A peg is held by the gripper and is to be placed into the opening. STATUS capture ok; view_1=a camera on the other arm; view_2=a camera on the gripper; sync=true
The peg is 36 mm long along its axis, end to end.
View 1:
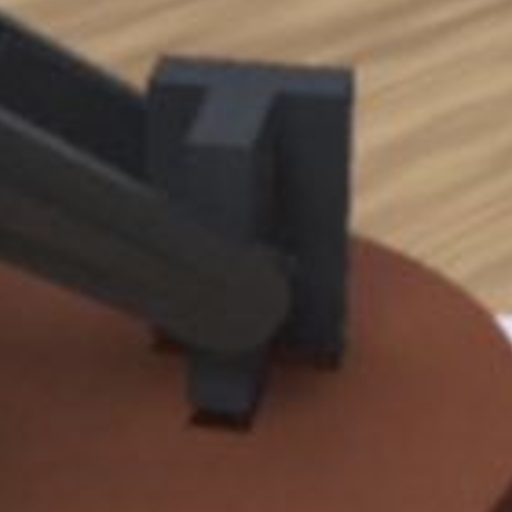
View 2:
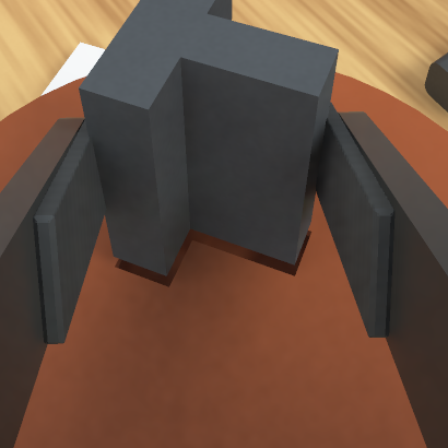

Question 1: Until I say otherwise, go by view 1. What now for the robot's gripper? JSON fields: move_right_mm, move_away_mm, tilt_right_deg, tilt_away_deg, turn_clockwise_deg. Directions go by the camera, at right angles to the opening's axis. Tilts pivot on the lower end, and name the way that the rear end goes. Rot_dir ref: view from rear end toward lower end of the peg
{"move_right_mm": 0.1, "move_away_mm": -0.1, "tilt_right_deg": 0, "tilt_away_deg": 0, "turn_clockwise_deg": 0}
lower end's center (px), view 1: (237, 357)
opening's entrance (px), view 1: (237, 376)
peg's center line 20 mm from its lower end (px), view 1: (237, 219)
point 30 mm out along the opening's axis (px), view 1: (238, 168)
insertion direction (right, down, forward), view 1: [0.02, 0.88, 0.47]
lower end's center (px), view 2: (224, 216)
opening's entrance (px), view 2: (225, 226)
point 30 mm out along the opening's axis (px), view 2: (225, 95)
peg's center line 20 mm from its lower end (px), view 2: (224, 132)
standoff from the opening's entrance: 0.0028 m
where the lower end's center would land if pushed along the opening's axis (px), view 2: (224, 226)
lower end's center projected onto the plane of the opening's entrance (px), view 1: (236, 376)
